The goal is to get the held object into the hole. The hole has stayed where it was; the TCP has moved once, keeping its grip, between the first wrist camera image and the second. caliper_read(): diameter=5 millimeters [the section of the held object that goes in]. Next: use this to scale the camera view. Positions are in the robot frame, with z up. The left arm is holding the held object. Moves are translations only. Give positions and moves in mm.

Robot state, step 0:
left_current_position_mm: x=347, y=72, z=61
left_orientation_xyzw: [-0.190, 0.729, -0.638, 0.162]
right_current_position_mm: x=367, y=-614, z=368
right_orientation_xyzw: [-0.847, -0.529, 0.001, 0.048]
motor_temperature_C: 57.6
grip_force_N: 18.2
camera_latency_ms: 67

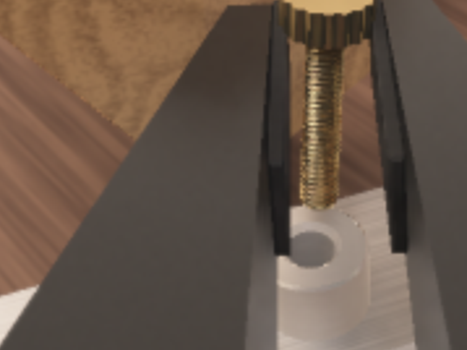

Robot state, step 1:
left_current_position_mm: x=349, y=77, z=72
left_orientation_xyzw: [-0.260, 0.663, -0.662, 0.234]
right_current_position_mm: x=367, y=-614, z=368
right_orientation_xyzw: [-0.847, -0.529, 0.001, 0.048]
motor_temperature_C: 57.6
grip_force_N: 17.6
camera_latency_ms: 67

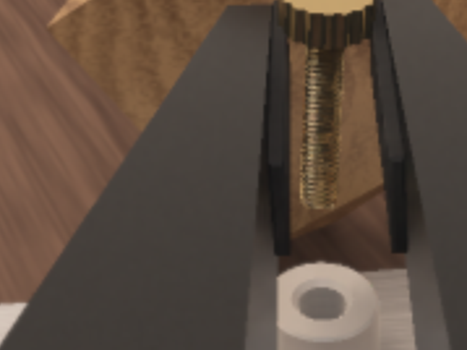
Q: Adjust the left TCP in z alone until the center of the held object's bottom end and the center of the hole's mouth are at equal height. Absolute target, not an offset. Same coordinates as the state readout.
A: x=349, y=77, z=59

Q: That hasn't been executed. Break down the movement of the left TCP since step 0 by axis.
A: x=2, y=5, z=11

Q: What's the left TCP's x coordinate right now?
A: 349
